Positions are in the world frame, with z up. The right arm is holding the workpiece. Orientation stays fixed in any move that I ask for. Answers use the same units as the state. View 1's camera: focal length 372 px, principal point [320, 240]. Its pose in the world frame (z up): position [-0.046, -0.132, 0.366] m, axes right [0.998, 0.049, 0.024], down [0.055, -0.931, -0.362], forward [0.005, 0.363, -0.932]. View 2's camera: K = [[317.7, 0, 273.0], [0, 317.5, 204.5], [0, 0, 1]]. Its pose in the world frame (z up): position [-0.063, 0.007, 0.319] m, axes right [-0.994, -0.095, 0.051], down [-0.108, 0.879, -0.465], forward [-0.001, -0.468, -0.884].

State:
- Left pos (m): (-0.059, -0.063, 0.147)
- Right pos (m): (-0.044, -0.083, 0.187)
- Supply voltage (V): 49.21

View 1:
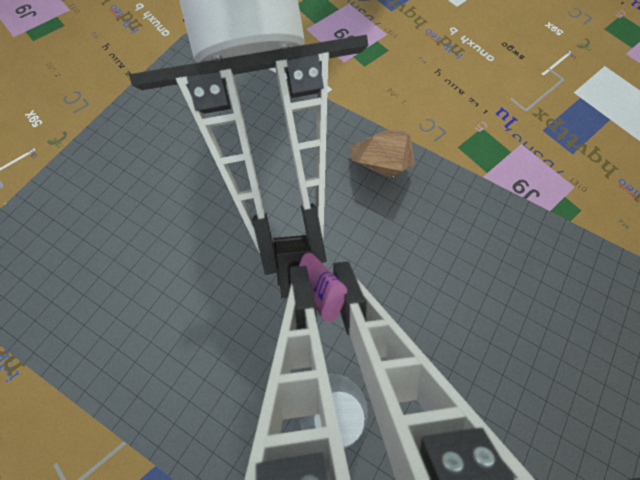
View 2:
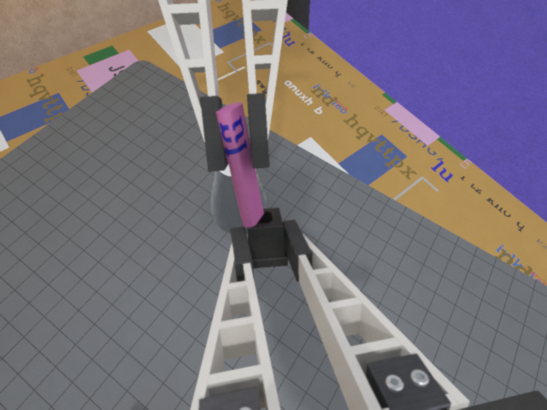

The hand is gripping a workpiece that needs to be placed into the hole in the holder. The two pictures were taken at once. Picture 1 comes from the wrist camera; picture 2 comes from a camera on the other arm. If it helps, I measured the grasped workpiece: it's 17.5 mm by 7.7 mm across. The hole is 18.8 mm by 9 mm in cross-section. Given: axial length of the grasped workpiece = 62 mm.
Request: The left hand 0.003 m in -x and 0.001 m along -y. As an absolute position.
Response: (-0.062, -0.064, 0.147)
